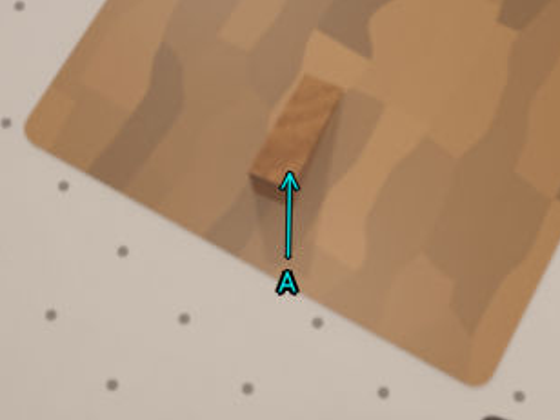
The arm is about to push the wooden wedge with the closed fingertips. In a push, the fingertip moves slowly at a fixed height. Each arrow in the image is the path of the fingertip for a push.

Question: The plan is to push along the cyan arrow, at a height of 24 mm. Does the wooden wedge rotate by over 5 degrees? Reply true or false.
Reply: false
